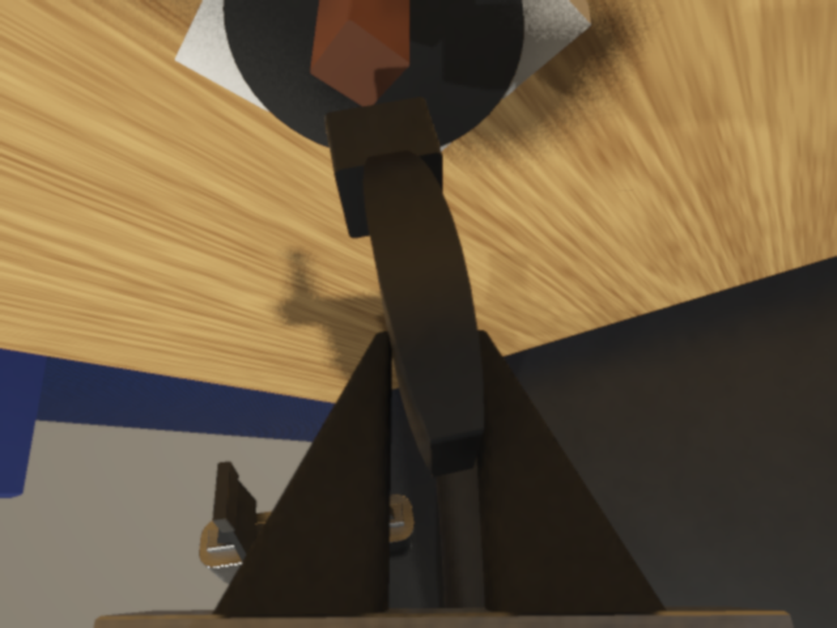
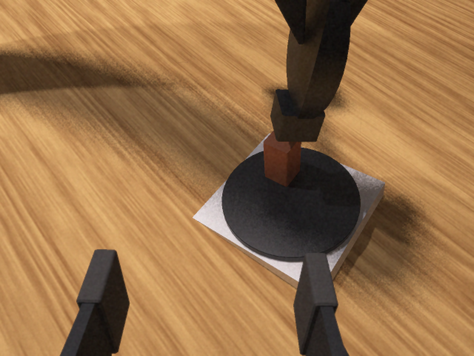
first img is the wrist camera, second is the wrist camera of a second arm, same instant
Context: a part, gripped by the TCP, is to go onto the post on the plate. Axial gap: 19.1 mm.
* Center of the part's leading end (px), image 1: (379, 143)
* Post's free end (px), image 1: (359, 68)
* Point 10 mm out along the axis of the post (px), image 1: (357, 92)
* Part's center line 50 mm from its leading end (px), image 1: (414, 290)
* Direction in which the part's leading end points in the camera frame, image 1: [-0.20, -0.85, 0.48]
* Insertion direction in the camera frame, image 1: [-0.01, -0.89, 0.46]
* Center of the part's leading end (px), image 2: (292, 128)
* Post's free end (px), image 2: (282, 139)
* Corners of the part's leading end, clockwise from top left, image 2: (269, 114), (308, 115), (317, 142), (276, 141)
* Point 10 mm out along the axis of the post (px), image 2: (282, 128)
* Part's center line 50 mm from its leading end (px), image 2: (311, 60)
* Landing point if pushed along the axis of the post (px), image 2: (292, 148)
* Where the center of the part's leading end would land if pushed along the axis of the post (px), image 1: (381, 97)

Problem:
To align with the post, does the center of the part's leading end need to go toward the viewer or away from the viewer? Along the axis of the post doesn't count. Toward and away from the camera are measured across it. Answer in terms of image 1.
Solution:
Toward

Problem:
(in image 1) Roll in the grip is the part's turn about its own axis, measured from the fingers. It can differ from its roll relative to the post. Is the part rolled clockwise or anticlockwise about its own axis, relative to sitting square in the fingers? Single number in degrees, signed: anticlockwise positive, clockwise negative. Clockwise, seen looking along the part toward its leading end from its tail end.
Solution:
0

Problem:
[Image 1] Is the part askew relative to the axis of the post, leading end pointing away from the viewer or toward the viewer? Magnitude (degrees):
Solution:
Away, 3 degrees

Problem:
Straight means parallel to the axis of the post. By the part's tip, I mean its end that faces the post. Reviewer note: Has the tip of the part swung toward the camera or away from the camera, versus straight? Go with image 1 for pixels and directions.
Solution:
The tip has swung 3° away from the camera.

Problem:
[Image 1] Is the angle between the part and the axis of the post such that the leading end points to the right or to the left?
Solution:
Left
